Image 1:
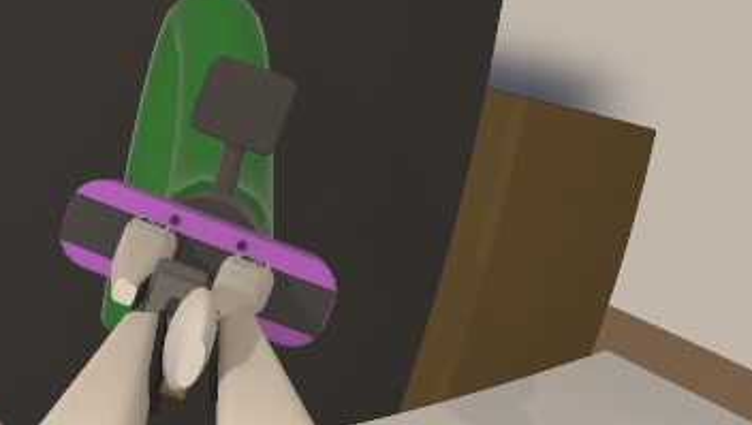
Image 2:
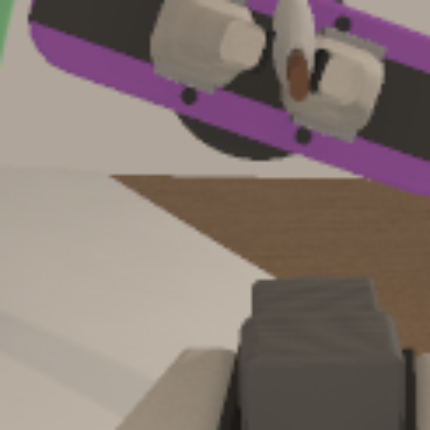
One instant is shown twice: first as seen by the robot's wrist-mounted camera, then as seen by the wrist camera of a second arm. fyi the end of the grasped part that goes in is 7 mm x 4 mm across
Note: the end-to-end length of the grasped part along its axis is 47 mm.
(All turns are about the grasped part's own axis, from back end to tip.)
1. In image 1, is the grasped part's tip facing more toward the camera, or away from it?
away
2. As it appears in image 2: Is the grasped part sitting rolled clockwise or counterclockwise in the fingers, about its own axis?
counterclockwise
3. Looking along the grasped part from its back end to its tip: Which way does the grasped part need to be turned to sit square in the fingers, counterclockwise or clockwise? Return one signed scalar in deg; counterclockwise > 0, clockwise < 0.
20
